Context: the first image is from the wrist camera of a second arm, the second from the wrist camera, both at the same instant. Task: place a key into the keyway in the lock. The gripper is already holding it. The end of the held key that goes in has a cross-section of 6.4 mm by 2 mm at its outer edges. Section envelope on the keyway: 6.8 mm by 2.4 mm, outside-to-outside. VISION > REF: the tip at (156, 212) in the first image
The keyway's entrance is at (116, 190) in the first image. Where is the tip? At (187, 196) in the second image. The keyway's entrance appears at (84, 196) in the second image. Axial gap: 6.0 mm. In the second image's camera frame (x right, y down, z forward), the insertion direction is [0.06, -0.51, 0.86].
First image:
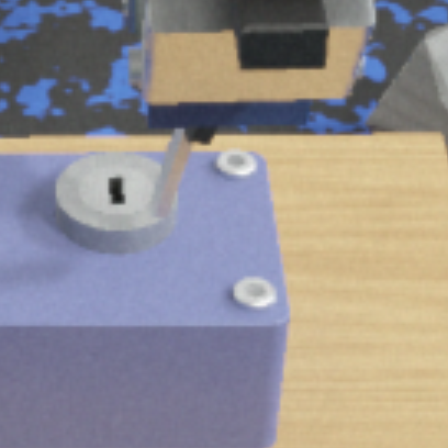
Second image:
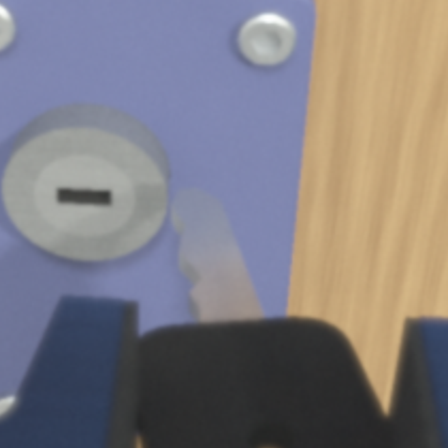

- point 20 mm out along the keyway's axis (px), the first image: (119, 94)
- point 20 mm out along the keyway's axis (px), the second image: (60, 312)
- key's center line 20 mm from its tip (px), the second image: (219, 294)
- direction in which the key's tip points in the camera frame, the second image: [-0.13, -0.36, 0.92]
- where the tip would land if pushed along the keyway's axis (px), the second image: (189, 164)
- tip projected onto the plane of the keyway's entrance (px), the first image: (154, 240)
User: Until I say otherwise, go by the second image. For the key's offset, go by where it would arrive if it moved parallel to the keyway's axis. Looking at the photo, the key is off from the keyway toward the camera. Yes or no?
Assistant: Yes
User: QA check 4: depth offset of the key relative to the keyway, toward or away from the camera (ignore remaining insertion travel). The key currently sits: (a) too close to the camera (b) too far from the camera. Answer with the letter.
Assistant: a
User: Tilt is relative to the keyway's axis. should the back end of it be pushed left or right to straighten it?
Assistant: left
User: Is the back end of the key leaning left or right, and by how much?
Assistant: Right, 10°
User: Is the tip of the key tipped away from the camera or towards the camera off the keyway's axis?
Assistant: away
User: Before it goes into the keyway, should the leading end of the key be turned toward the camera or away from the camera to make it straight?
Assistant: toward
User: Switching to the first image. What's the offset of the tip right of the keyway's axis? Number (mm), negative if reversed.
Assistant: 7
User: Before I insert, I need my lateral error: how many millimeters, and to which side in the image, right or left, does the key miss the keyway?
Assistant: 7 mm, right
